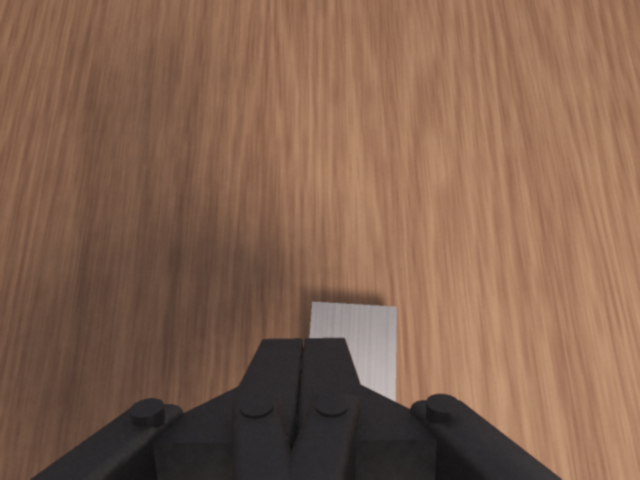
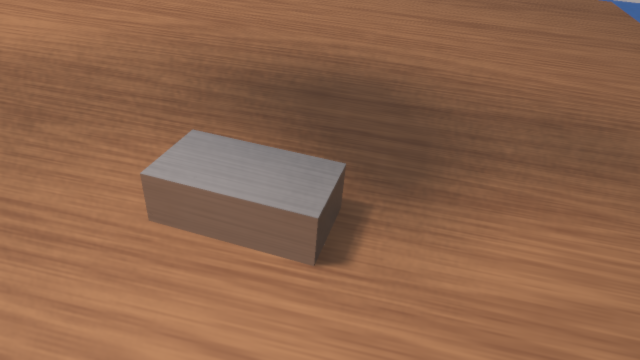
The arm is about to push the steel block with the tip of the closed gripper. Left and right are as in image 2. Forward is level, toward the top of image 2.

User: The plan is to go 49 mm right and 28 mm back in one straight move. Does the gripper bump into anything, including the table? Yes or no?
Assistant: No
